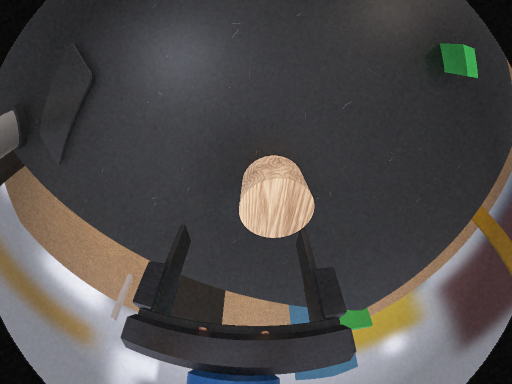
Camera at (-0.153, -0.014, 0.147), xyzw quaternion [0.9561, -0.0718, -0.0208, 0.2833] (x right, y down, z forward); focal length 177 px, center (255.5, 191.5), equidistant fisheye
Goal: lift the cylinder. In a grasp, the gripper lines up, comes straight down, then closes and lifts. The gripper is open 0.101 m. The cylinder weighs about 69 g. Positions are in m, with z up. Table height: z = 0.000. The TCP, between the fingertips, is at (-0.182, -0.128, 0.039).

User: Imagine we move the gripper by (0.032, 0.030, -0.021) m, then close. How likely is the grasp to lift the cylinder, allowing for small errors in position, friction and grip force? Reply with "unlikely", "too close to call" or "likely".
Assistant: likely
